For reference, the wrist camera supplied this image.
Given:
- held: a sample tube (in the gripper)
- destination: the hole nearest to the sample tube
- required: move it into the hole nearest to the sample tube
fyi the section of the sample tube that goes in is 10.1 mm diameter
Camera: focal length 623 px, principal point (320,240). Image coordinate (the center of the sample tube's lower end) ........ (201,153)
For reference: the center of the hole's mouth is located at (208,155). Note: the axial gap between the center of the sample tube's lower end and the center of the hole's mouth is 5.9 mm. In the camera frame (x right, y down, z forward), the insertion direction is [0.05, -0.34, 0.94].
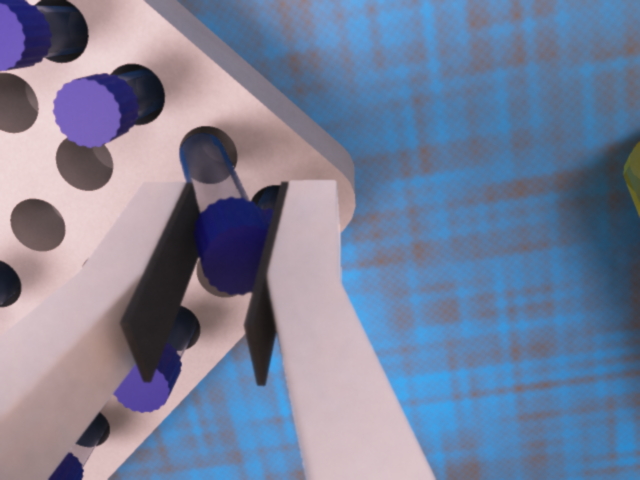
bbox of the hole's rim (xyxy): [178, 125, 237, 184]
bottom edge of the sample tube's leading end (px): (202,172)
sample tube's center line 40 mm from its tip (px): (233,235)
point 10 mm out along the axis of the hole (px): (198,165)
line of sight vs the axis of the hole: 17.8°
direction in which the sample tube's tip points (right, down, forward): [-0.29, -0.46, 0.84]
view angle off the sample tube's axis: 21.1°
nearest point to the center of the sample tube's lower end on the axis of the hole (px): (202,161)
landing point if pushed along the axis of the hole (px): (207,148)
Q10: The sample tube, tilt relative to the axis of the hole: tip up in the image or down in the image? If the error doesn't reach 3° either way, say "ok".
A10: up
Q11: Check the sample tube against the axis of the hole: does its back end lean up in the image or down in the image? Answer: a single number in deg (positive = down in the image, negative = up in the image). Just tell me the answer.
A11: 8.1
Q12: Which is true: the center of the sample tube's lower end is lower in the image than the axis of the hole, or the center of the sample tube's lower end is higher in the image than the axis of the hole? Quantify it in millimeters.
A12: higher, 1.7 mm
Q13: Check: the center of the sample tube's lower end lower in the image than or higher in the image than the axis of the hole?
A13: higher
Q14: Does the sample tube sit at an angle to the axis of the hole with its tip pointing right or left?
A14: left
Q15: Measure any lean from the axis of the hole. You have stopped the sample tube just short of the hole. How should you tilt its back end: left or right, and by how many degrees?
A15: Left, 19.5°
